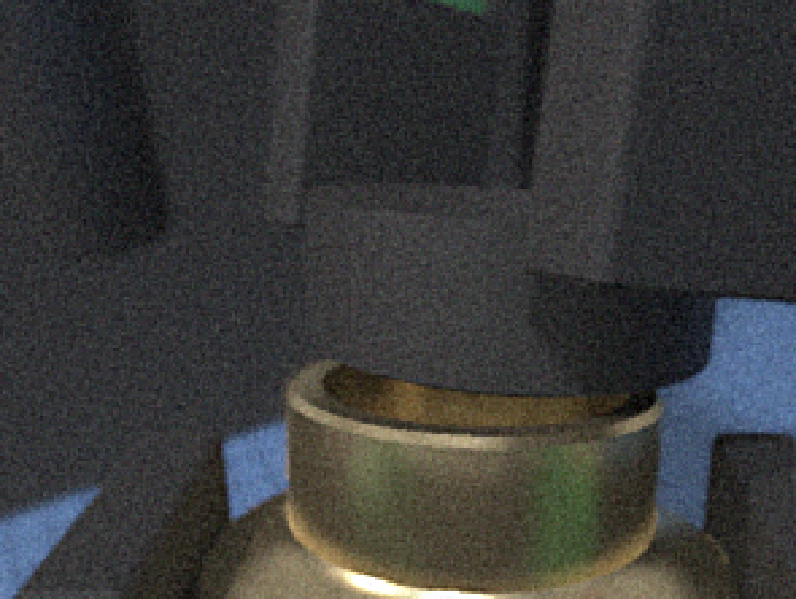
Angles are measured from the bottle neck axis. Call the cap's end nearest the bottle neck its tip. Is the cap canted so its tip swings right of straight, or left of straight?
Left
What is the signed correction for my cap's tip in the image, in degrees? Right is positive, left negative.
2°
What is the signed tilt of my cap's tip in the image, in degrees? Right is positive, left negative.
-2°
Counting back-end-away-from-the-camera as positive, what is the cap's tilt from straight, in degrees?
-2 degrees
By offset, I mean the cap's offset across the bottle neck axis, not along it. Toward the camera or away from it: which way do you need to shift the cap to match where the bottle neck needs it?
Toward
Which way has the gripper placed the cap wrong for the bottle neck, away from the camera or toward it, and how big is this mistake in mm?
Away from the camera, 6.7 mm.
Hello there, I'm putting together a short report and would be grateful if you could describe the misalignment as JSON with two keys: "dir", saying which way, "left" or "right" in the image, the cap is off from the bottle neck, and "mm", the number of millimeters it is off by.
{"dir": "right", "mm": 2.8}
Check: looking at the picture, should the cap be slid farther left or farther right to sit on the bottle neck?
Farther left
